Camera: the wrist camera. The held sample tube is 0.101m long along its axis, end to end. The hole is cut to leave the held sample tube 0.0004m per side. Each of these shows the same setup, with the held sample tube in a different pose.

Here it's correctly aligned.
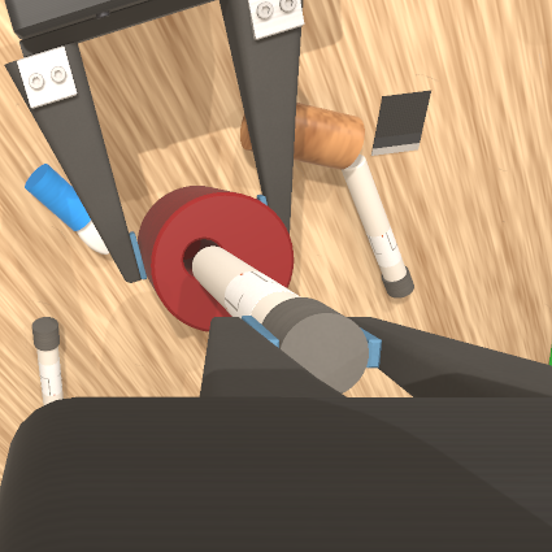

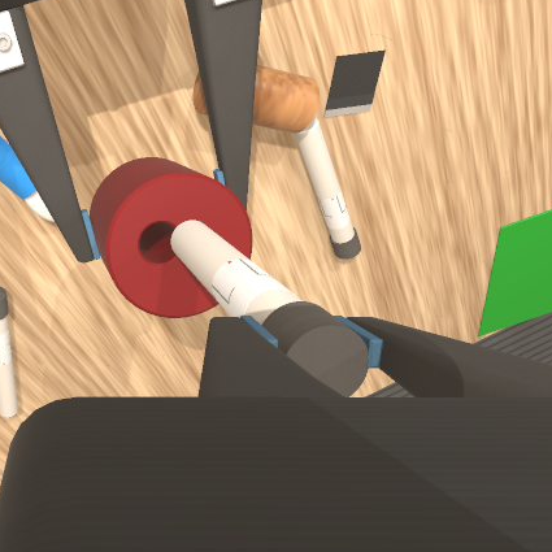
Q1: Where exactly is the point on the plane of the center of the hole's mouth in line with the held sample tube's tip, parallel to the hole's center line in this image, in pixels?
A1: [186, 236]
